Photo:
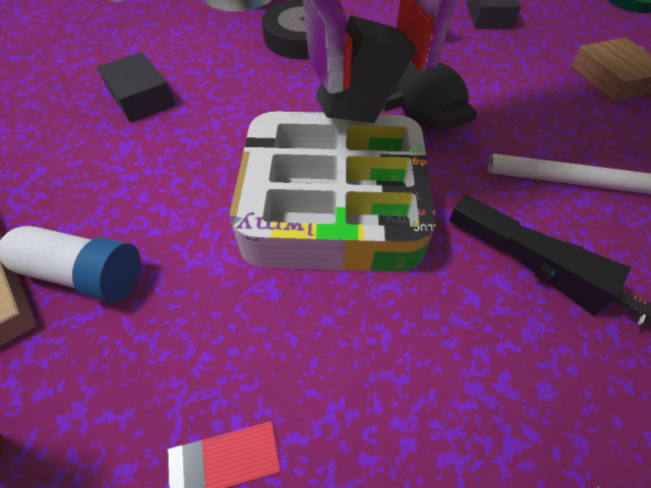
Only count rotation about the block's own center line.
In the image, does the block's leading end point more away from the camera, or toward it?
away
